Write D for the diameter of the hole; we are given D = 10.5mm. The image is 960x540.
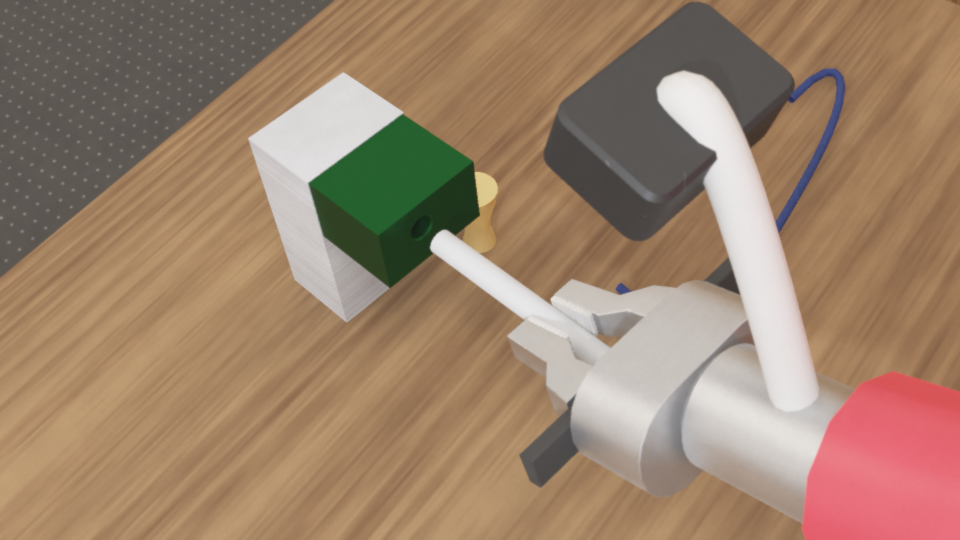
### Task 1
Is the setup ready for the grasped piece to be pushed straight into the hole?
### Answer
Yes. It's lined up and straight, so guide it straight in.
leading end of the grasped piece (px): [440, 241]
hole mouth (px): [422, 227]
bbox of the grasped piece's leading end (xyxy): [430, 230, 449, 252]
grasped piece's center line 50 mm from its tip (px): [534, 310]
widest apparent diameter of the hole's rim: 27 px
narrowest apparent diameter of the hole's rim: 14 px
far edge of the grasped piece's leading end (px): [445, 245]
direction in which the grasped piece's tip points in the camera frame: [-0.71, -0.52, 0.49]
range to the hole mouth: 45.6 cm
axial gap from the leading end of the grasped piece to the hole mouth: 10 mm
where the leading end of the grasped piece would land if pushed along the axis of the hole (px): [422, 228]
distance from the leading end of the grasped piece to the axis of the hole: 0 mm
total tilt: 0 deg
